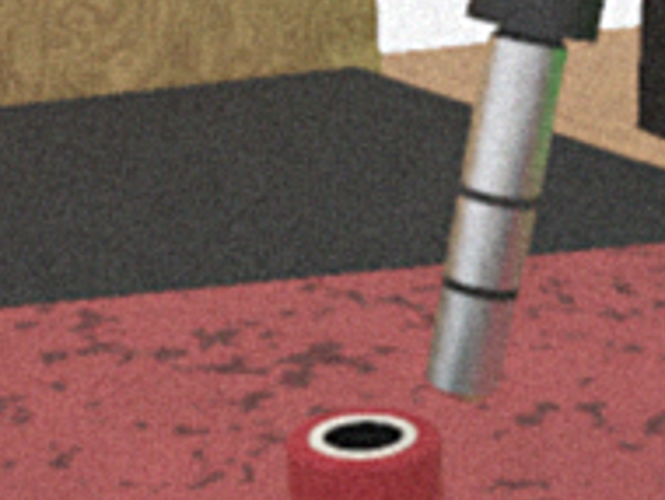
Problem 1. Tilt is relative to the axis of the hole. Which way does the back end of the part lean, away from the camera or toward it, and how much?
Away from the camera, 3.1 degrees.
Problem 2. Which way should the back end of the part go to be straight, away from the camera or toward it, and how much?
Toward the camera, 3.1 degrees.
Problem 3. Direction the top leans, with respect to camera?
Away from the camera.
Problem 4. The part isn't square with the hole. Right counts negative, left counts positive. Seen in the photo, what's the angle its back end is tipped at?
-11.7°
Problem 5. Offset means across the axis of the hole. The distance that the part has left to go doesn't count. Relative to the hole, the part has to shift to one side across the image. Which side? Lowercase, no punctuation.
left
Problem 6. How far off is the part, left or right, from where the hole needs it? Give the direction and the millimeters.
8.3 mm right
